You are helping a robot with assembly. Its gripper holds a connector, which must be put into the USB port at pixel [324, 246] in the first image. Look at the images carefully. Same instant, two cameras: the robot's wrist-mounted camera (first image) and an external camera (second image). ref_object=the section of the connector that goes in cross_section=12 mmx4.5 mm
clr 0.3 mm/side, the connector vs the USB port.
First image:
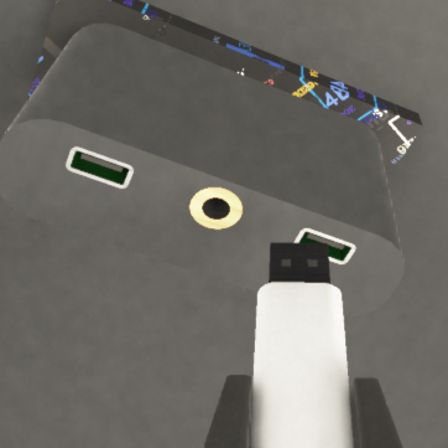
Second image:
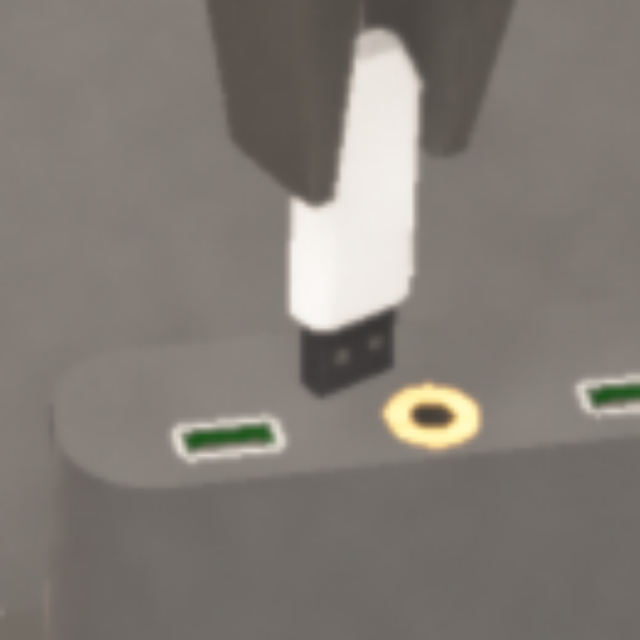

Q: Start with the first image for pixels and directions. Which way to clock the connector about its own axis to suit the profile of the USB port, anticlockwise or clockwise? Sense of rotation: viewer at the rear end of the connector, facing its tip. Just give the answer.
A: clockwise
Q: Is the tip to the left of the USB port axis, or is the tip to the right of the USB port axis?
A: left
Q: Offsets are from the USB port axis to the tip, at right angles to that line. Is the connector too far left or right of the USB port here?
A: left
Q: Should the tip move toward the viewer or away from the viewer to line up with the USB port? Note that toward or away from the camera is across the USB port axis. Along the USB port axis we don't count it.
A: away
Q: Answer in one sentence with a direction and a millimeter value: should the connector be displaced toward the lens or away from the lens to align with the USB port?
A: It should be displaced 15.7 mm away from the lens.
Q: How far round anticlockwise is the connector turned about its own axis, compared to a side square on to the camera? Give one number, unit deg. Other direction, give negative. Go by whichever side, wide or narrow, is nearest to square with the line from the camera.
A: -2
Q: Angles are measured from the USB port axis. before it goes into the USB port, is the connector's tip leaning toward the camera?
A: yes
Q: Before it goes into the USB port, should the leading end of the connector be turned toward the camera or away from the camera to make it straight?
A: away
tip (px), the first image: (298, 249)
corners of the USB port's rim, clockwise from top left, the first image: (305, 230), (352, 247), (343, 261), (296, 245)
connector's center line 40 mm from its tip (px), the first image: (301, 437)
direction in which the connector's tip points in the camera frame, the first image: [0.01, -0.53, 0.85]
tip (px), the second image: (346, 377)
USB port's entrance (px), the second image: (228, 438)
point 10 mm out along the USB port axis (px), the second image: (232, 380)
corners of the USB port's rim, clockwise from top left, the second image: (178, 431), (270, 421), (278, 445), (186, 455)
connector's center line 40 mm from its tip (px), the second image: (357, 112)
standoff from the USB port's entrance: 17.8 mm
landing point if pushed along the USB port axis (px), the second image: (337, 482)
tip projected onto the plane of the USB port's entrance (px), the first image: (298, 196)
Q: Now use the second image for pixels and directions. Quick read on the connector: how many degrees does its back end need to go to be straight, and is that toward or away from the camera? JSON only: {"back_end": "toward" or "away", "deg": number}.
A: {"back_end": "toward", "deg": 2}
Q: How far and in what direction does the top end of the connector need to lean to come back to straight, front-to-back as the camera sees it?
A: 2° toward the camera
